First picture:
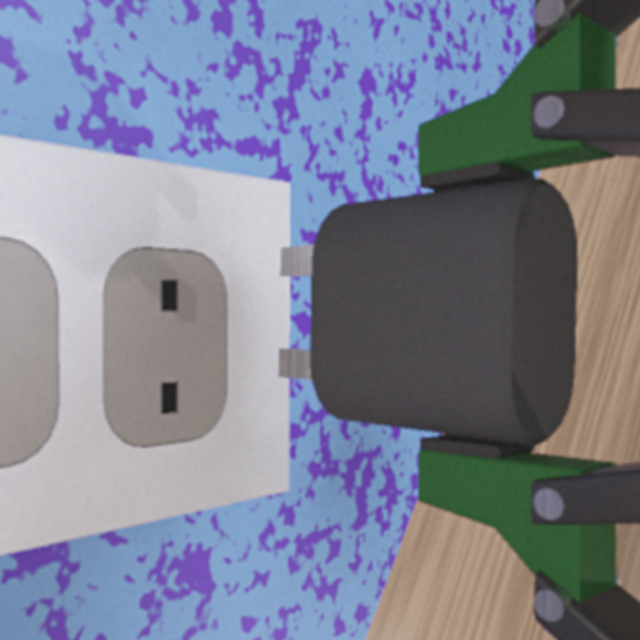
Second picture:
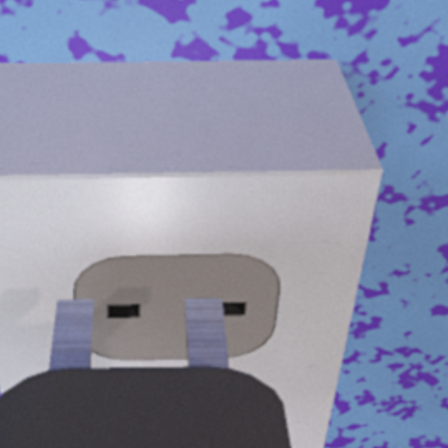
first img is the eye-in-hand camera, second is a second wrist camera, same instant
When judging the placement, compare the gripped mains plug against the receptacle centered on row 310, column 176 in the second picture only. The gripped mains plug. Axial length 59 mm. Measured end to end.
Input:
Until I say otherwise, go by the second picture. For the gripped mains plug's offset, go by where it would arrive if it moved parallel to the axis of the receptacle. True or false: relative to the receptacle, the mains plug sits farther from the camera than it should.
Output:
False
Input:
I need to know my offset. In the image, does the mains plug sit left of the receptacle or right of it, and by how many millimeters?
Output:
Left of it, 7 mm
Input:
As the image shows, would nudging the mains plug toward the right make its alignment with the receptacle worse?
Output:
No
